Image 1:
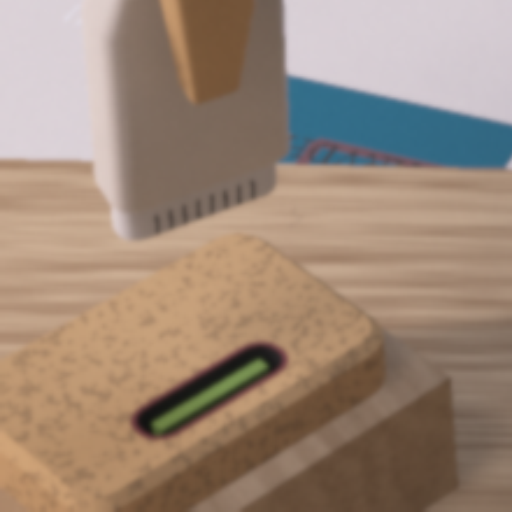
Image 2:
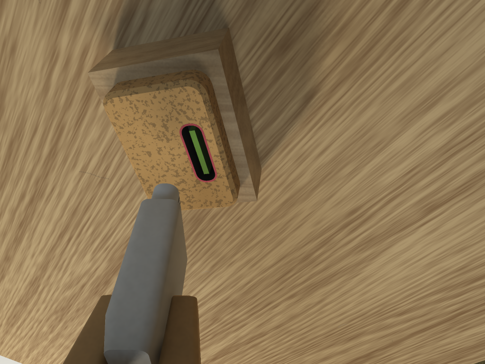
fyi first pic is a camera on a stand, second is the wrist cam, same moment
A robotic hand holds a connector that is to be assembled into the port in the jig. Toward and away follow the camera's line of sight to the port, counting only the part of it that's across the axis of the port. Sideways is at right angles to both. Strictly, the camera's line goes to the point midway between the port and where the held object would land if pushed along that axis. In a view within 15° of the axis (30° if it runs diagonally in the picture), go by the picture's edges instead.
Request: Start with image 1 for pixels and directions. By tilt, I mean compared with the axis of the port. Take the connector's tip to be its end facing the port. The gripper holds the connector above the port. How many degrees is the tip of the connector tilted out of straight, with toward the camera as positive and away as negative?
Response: -6°

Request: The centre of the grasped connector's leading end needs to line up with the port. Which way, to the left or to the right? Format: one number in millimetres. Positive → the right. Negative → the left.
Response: -1.0

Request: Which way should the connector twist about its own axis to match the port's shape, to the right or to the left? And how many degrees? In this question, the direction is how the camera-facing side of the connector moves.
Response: Right, 13°

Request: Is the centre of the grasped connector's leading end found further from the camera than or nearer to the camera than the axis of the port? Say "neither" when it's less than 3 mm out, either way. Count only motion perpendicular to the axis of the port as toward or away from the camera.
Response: neither
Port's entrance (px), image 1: (210, 390)
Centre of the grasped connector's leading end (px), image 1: (195, 203)
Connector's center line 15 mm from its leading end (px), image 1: (190, 121)
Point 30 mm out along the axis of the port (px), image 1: (190, 219)
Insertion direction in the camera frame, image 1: [-0.02, 0.84, 0.54]
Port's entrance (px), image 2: (199, 154)
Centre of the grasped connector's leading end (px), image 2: (170, 214)
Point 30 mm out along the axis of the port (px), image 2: (176, 215)
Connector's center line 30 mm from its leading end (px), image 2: (148, 312)
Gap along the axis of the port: 31.2 mm
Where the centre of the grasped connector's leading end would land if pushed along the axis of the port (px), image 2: (195, 150)
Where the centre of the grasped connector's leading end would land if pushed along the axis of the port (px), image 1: (216, 381)
